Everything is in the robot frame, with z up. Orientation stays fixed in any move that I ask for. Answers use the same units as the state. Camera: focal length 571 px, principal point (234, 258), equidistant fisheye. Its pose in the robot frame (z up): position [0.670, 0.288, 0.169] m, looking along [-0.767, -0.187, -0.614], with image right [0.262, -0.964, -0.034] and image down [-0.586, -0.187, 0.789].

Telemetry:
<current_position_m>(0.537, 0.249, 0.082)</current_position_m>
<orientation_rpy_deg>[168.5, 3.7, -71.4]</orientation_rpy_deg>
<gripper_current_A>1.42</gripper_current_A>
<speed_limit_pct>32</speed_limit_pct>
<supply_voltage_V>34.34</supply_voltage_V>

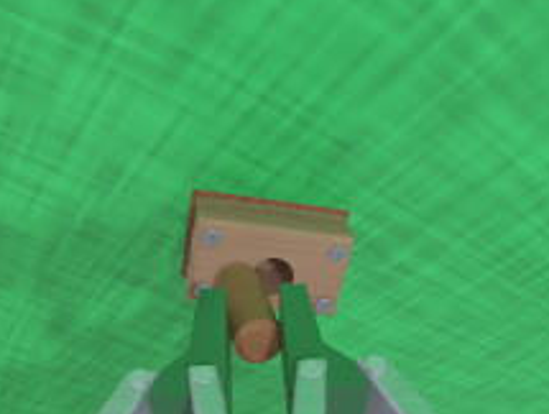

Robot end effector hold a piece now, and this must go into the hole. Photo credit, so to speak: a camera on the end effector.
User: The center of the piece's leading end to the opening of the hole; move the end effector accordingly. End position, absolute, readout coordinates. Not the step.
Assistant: (0.540, 0.237, 0.080)
